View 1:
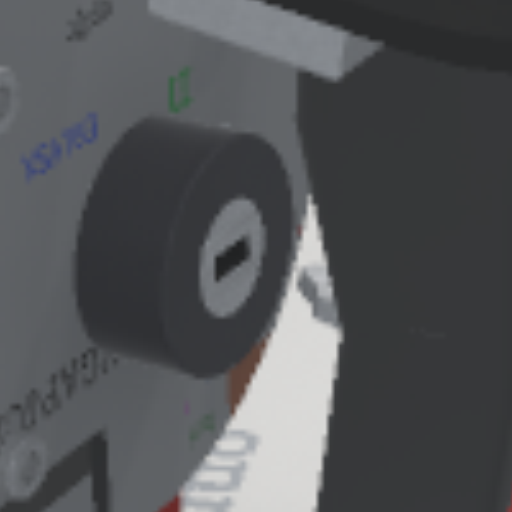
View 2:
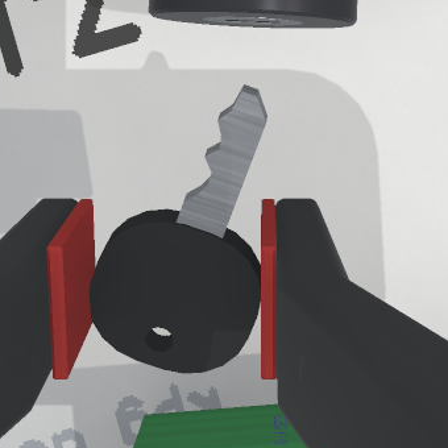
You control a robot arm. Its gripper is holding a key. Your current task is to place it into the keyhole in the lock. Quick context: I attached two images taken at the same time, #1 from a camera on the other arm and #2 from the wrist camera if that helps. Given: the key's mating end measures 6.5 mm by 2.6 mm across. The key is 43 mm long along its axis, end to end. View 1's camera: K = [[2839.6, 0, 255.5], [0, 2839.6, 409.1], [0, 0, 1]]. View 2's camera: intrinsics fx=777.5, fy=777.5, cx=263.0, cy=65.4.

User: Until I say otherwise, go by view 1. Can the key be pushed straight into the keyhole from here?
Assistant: Not yet. Tilt the key's back end 25° toward the top of the picture and 6° to the far side, pivoting on its tip. Then slide it straight in.
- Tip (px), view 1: (305, 274)
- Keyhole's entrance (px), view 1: (232, 257)
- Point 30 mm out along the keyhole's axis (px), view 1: (493, 317)
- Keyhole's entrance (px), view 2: (252, 21)
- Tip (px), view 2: (250, 90)
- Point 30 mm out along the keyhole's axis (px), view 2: (242, 260)
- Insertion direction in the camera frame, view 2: [0.04, -1.00, 0.01]
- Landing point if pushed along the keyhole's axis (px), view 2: (253, 21)
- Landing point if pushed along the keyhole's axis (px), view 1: (232, 257)
